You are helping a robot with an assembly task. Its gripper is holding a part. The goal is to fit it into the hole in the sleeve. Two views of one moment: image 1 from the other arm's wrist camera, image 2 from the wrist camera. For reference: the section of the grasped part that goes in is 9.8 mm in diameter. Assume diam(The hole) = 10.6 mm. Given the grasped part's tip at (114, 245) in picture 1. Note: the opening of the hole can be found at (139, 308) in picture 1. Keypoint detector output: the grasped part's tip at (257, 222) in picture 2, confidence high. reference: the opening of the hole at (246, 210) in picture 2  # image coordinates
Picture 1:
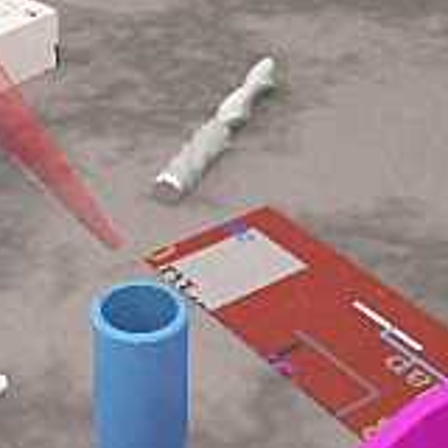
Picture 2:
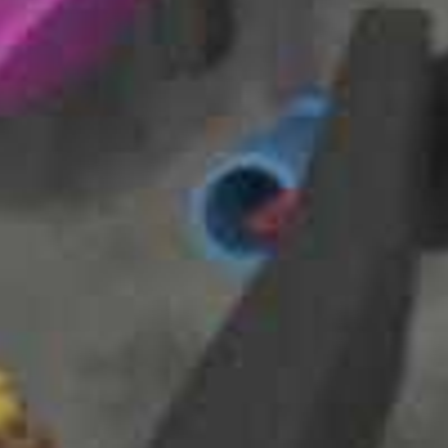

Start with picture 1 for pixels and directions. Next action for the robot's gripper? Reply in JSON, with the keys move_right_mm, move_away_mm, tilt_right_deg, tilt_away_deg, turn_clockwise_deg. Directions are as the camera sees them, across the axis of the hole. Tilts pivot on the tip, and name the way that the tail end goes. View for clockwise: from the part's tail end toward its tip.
{"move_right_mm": 3.1, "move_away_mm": 0.0, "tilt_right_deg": 28, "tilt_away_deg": 13, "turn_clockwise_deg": 0}
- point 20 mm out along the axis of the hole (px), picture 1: (137, 182)
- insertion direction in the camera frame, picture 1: [0.03, 0.84, 0.54]
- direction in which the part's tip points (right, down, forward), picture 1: [0.49, 0.61, 0.62]
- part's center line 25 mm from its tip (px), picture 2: (333, 194)
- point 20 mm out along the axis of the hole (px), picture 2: (213, 237)
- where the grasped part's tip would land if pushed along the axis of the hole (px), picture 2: (272, 208)
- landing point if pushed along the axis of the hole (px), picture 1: (116, 309)

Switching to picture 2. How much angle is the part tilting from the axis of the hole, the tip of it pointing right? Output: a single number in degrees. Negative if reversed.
-27

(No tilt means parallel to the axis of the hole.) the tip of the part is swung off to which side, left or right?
left
